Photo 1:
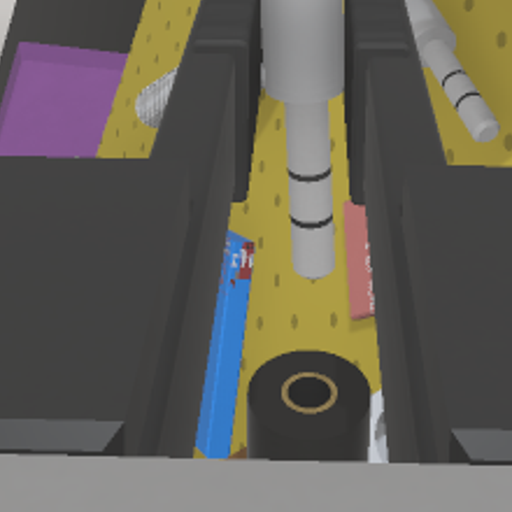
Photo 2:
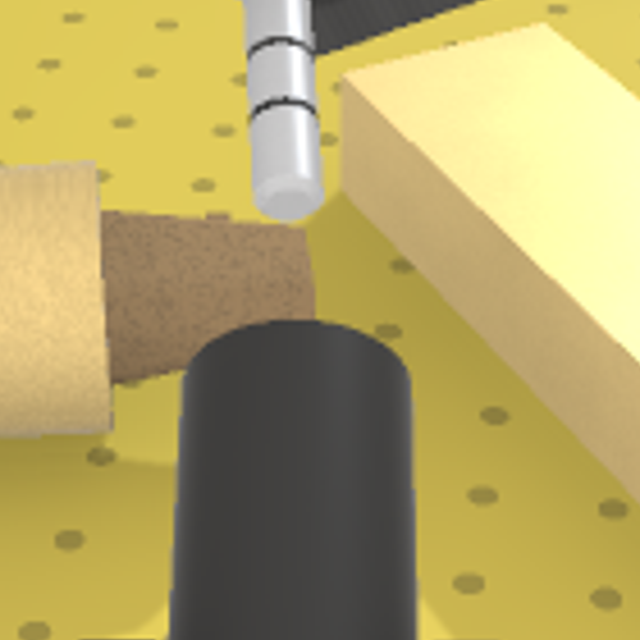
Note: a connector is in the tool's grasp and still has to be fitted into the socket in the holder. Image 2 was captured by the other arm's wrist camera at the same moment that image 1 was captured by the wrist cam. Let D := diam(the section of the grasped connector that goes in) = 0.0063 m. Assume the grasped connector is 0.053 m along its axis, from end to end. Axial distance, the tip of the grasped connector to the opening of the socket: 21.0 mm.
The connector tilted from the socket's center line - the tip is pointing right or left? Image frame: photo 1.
Right
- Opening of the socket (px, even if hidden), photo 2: (296, 390)
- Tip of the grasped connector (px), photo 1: (314, 270)

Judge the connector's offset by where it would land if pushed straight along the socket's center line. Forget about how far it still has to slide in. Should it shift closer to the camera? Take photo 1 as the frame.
Yes

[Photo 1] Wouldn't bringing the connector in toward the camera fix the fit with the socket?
Yes
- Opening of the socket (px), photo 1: (309, 392)
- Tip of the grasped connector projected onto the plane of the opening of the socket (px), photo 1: (311, 387)
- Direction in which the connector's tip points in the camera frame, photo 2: [0.06, 0.83, -0.55]
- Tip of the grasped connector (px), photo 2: (289, 205)
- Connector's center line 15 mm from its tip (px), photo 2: (281, 79)
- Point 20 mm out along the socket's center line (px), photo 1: (311, 281)
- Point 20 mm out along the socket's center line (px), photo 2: (299, 208)
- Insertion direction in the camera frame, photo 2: [0.00, 0.81, -0.59]

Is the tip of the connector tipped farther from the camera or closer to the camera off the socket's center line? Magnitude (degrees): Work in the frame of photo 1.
2.3° closer

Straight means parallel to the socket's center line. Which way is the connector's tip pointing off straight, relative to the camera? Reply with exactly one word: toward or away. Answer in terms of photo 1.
toward
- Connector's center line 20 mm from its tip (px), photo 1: (308, 149)
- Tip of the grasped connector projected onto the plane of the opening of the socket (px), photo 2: (285, 396)

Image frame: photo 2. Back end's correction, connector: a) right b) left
a

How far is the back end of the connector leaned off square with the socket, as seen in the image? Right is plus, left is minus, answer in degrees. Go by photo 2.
-3.5°
